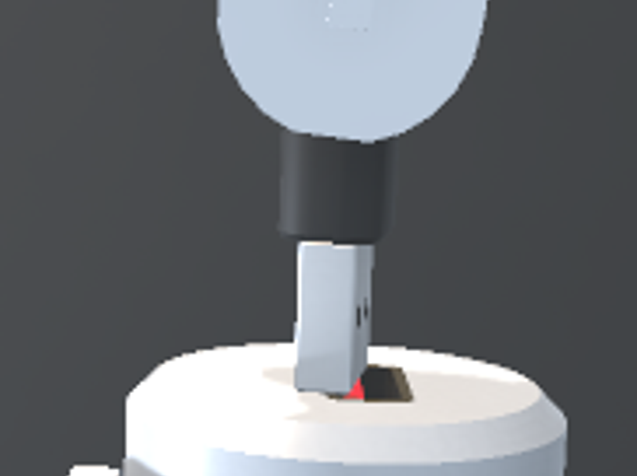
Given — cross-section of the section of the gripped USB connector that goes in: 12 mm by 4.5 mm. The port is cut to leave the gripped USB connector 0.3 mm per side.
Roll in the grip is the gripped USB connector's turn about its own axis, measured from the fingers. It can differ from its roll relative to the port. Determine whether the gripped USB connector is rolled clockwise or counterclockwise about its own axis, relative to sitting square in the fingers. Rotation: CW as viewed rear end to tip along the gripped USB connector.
clockwise
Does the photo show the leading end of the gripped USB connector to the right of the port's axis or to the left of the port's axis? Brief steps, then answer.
Tip at [332, 378], port at [365, 382]
Gap along the axis ≈ 0.2 mm
Pushed straight in, it lands at [332, 380]
Its miss has a component of 33.7 px left
Scale that way ≈ 12.16 px/mm
Offset = 33.7 / 12.16 = 2.8 mm
Answer: left
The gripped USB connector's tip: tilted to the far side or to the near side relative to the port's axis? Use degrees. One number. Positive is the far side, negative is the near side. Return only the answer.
0
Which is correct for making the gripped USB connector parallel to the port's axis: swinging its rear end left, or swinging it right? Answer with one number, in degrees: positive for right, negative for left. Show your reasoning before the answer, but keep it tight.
Tip at [332, 378]
10 mm back along its center line: [337, 258]
If it were straight, that would be at [337, 258]
The difference has a component of 0.0 px right
At about 12.26 px/mm, that's 0.0 / 12.26 = 0.0 mm
Its rear end leans asin(0.0 / 10) = 0° that way
Answer: 0
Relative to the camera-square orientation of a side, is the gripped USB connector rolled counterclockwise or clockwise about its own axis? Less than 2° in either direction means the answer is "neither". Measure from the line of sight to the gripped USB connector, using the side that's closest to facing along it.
clockwise
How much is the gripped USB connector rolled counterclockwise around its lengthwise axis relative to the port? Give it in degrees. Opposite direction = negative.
-10
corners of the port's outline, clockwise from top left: [332, 365], [391, 368], [402, 400], [337, 397]
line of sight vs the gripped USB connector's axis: 78°
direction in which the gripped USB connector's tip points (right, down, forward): [-0.04, 0.99, 0.12]
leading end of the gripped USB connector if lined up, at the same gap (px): [365, 380]
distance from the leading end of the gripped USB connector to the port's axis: 2.8 mm
